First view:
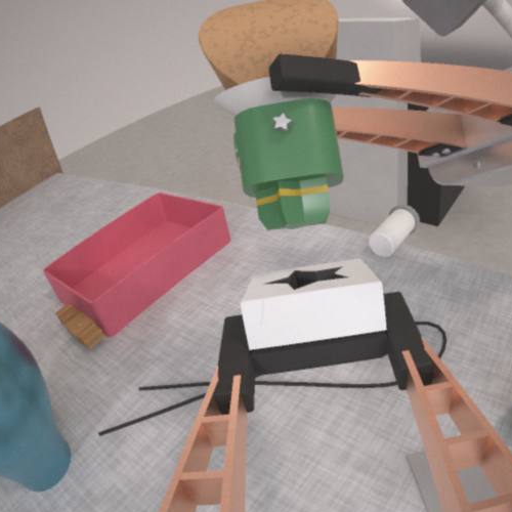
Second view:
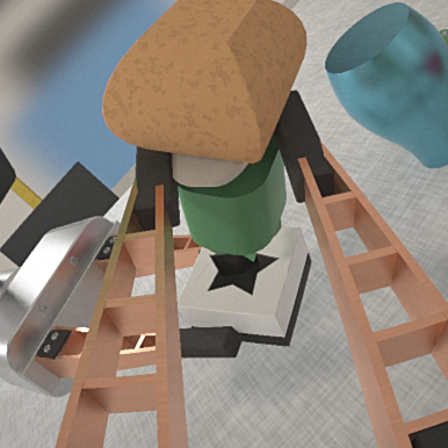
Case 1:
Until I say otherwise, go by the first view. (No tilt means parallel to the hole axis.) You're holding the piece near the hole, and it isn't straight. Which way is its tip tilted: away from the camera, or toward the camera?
toward
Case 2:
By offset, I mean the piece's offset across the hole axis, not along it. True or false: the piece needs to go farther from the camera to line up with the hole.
False
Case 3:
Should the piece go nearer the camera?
Yes
